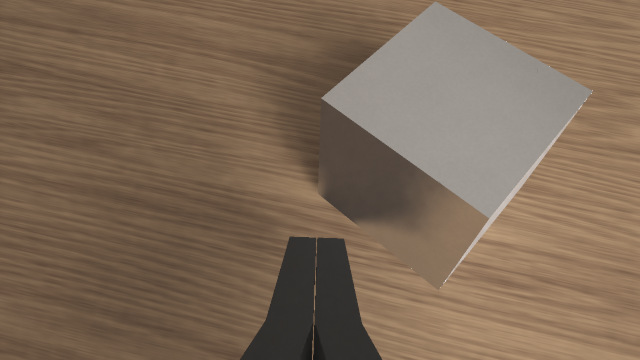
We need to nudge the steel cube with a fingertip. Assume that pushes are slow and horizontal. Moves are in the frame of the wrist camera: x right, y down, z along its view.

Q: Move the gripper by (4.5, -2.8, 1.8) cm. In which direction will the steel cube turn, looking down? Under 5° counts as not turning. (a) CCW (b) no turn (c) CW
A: a
